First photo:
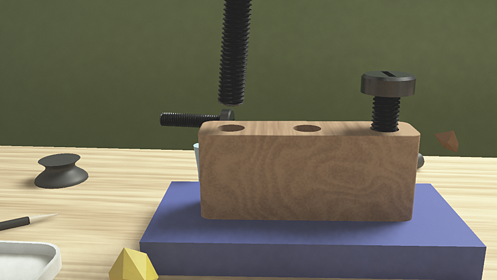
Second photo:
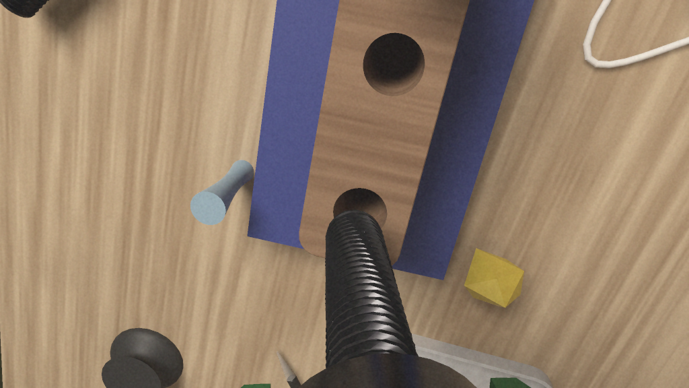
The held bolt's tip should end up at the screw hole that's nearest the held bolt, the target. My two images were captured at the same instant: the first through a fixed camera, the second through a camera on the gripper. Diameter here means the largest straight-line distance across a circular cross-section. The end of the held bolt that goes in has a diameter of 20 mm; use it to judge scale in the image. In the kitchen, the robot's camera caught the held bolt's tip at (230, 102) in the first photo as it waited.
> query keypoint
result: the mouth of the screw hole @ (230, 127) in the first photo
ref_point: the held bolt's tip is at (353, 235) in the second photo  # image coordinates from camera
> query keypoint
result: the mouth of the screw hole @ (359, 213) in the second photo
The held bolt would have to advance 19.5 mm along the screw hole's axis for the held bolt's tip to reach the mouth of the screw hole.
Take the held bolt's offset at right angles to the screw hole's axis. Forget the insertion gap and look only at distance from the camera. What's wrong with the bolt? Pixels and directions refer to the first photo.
Too far from the camera.
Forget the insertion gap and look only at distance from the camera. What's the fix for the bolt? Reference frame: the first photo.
Move it toward the camera.
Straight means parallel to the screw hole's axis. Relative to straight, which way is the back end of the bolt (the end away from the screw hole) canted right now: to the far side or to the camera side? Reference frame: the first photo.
Camera side
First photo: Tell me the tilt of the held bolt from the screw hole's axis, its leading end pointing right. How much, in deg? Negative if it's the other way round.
-5
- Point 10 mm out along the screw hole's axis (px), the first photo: (230, 114)
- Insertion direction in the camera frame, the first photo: [0.01, 0.96, 0.28]
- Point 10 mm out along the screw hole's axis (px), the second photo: (357, 224)
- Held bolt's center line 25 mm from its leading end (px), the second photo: (358, 268)
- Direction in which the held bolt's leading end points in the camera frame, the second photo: [-0.04, -0.31, 0.95]
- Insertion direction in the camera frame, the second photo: [0.10, -0.37, 0.92]
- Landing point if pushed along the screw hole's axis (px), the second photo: (358, 212)
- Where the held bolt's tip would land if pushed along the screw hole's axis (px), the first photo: (231, 127)
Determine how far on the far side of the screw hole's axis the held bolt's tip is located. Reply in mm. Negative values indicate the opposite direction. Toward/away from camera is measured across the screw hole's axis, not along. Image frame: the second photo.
0
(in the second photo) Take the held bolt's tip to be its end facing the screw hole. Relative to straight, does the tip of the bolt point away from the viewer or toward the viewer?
away
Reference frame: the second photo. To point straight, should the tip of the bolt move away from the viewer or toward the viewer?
toward
